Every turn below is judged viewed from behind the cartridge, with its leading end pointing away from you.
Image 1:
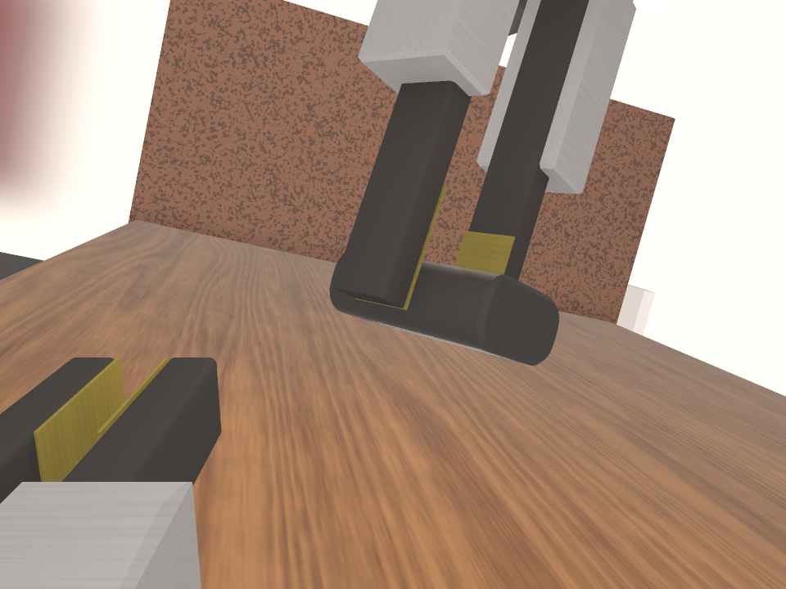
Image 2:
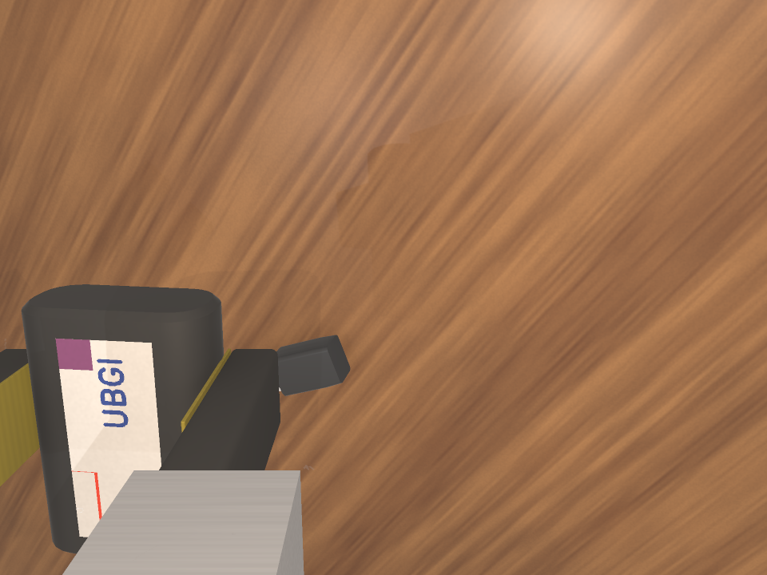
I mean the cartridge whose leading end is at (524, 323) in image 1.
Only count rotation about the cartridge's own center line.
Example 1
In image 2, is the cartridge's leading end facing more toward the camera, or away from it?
Away
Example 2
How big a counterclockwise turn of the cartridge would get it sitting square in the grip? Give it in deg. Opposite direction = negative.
4
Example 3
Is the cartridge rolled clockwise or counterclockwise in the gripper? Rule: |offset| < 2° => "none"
Clockwise
